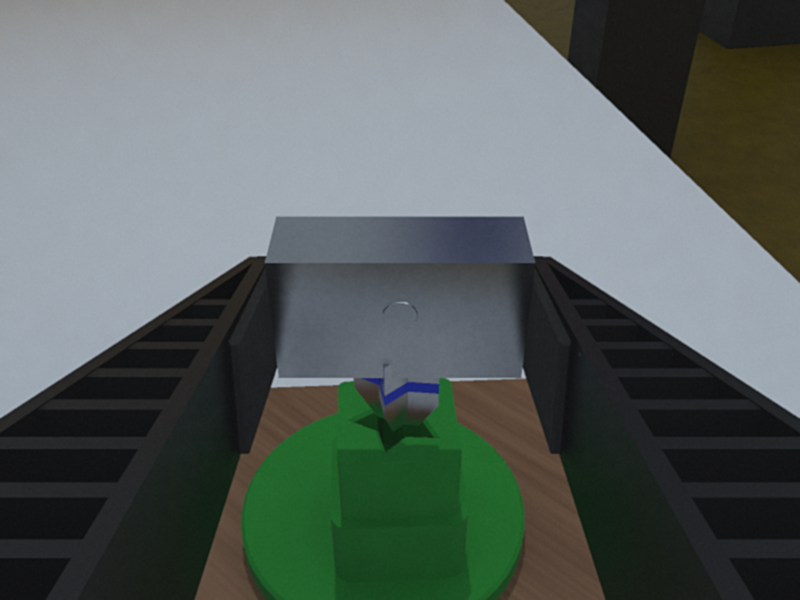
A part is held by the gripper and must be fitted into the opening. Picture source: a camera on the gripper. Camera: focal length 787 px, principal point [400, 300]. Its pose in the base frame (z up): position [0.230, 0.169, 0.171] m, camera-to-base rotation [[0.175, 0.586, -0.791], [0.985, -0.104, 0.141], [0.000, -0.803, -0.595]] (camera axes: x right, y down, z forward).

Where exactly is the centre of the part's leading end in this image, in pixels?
[399, 415]
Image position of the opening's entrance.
[397, 418]
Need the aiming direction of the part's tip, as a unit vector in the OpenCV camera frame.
[0.00, 0.80, 0.60]
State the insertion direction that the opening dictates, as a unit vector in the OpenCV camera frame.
[0.00, 0.80, 0.60]
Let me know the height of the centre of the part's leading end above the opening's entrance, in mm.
7.2 mm
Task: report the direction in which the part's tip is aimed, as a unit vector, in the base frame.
[0.00, 0.00, -1.00]
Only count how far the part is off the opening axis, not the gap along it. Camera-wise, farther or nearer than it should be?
Nearer
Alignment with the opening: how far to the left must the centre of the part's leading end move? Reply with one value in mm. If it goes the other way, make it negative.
+0.5
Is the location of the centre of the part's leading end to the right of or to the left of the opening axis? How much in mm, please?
right, 0.5 mm
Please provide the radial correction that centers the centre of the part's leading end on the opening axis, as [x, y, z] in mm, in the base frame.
[-6.5, 0.6, 0.0]
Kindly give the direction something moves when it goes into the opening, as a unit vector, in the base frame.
[0.00, 0.00, -1.00]
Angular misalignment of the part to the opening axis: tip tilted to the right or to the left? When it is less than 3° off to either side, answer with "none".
none
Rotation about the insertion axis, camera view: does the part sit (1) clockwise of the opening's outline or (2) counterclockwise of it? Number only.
1
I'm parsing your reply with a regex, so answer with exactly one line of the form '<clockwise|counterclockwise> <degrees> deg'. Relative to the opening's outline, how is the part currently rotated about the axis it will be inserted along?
clockwise 3 deg
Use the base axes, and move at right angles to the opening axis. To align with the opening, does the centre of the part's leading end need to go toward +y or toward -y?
+y
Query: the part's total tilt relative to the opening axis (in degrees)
0°
